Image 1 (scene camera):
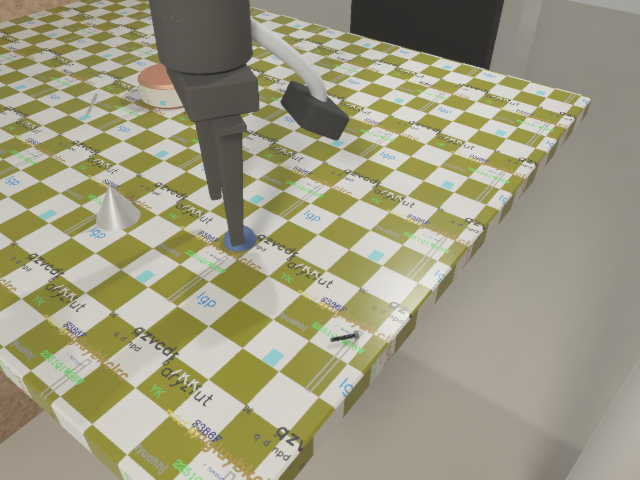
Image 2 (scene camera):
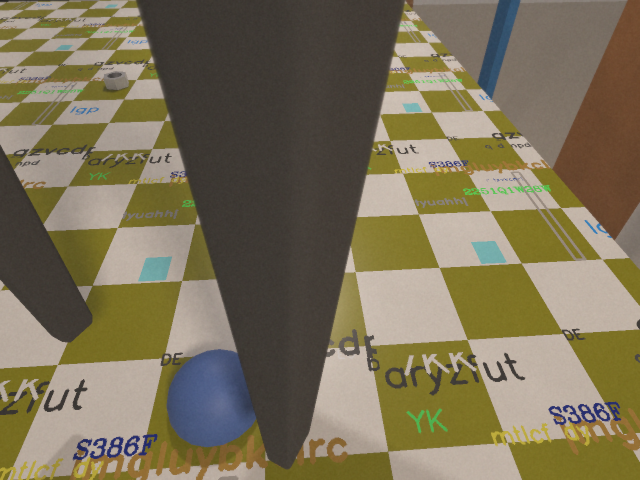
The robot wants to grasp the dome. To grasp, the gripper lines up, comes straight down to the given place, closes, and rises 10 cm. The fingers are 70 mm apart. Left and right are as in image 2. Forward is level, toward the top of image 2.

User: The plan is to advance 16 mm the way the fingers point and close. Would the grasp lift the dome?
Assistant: No.

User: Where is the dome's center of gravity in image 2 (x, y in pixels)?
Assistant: (213, 389)
